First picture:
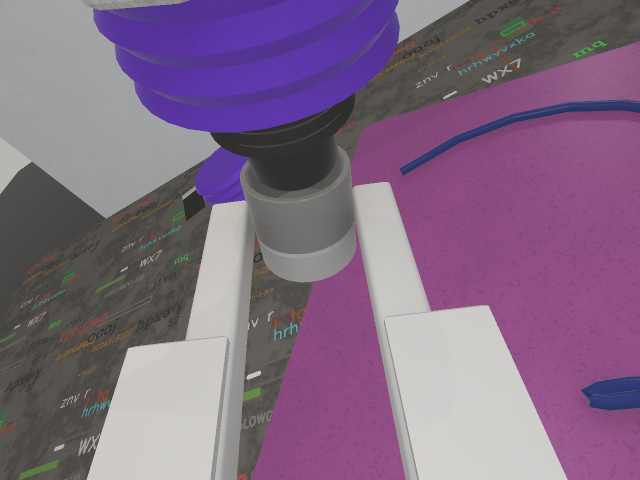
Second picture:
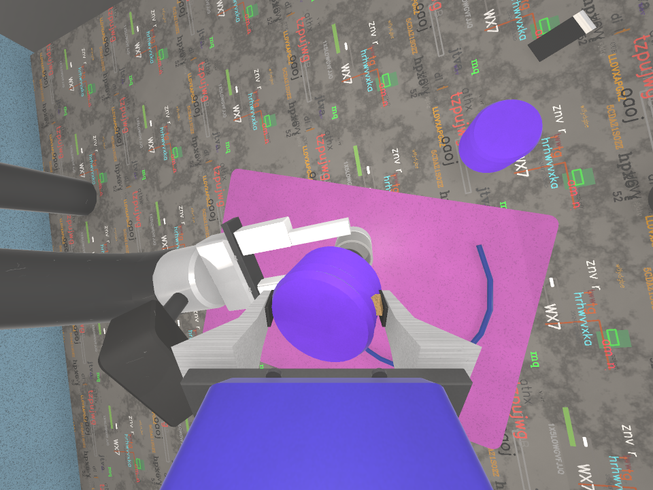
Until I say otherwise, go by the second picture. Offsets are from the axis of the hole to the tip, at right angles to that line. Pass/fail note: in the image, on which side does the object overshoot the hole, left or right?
Left
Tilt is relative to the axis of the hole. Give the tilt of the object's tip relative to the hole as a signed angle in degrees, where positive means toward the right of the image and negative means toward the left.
+11°
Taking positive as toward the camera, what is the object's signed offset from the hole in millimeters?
-1.2 mm
